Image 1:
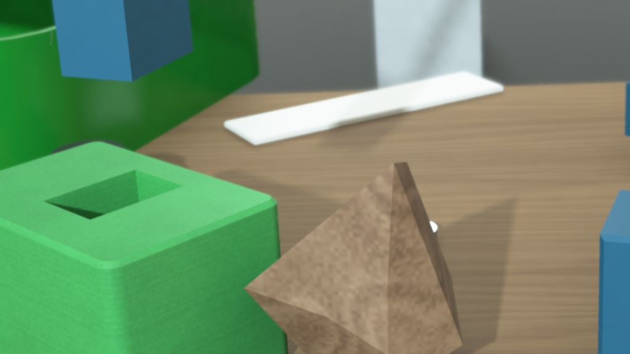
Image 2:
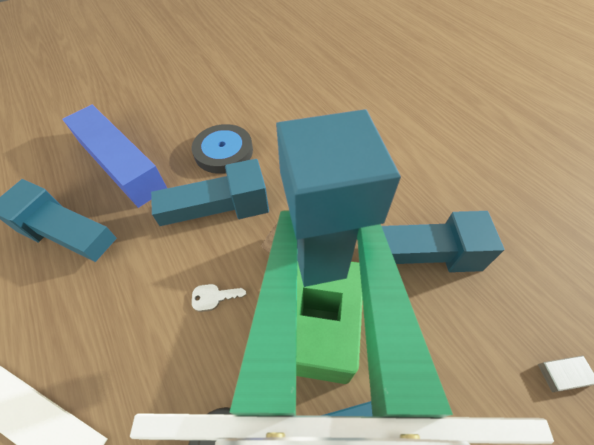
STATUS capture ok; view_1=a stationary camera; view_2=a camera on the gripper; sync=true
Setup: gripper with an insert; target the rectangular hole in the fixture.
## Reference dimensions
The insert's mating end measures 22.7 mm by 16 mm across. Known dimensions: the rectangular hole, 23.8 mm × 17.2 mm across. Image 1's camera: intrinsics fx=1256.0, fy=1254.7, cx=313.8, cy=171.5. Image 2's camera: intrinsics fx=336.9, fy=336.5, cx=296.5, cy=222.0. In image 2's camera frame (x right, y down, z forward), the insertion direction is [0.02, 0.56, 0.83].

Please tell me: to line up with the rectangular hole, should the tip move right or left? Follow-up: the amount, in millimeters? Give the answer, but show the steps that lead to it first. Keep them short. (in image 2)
Tip at [321, 269], rectangular hole at [321, 303]
Gap along the axis ≈ 28.9 mm
Pushed straight in, it lands at [319, 290]
Its miss has a component of 3.1 px left
Scale that way ≈ 1.71 px/mm
Offset = 3.1 / 1.71 = 1.8 mm
Final answer: Right, 1.8 mm
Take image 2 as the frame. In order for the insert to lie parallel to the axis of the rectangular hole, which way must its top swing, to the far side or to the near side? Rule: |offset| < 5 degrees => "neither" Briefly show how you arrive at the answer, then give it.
If it were straight, the insert would be seen about 26° from end-on
It's seen about 27° from end-on
Its top leans 27 - 26 = 1° to the far side, so its tip points to the near side
Final answer: neither
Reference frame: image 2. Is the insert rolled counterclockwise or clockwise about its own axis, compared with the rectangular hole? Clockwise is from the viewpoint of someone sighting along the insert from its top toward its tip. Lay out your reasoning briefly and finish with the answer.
Across its tip, its midline runs from [300, 273] to [342, 264]
Matched to the rectangular hole, that would run from [300, 266] to [343, 272]
So it's rolled about 21° counterclockwise
Final answer: Counterclockwise
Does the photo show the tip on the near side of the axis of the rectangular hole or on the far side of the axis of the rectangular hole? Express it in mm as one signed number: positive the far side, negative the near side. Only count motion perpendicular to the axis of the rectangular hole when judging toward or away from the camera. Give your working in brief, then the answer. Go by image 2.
Image 2: tip at [321, 269], rectangular hole at [321, 303]
Image 1: tip at [129, 63], rectangular hole at [113, 193]
Let g be the gap along the axis, d the offset away from image 2's camera, and s the offset to the right in image 2
s ≈ -1.8 mm
In image 2 it looks 17.7 mm out along the axis: 0.35 g + 0.94 d + 0.01 s = 17.7
In image 1 it looks 25.3 mm out along the axis: 0.94 g - 0.28 d - 0.19 s = 25.3
Solving: g = 29.0 mm, d = 8.1 mm
Final answer: 8.1
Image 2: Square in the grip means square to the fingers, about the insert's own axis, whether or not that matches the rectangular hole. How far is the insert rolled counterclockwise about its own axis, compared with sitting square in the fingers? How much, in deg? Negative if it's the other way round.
12
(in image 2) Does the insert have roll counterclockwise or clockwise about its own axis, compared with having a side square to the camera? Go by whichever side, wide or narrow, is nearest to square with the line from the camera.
Counterclockwise
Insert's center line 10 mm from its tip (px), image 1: [123, 13]
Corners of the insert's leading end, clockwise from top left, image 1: [62, 75], [126, 46], [192, 50], [132, 81]
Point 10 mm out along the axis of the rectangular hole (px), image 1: [108, 148]
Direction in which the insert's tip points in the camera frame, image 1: [0.06, 0.94, 0.34]
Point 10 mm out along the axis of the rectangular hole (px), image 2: [321, 297]
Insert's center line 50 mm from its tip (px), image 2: [327, 213]
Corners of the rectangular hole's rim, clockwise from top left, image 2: [303, 287], [342, 293], [340, 321], [298, 315]
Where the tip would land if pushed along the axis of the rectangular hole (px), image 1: [144, 199]
